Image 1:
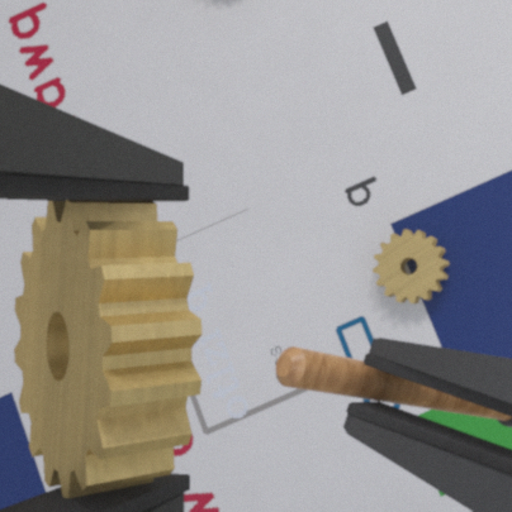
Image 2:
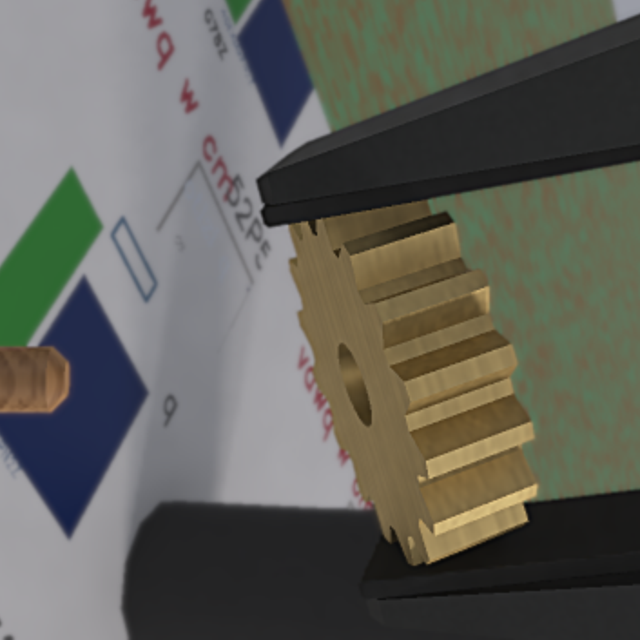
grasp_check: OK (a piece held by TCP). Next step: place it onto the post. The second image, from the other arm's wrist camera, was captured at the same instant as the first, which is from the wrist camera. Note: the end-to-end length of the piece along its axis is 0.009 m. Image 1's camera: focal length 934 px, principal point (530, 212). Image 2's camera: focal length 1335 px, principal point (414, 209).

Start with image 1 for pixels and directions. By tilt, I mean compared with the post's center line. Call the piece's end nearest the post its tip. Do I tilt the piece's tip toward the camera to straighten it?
No.
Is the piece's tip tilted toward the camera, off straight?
Yes.
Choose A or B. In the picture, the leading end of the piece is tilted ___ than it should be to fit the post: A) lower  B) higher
B
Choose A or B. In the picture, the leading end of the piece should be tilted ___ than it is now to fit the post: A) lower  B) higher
A
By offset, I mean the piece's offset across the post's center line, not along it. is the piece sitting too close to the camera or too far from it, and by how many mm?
too close to the camera, 1.3 mm
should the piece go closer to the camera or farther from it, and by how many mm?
farther from the camera, 1.3 mm
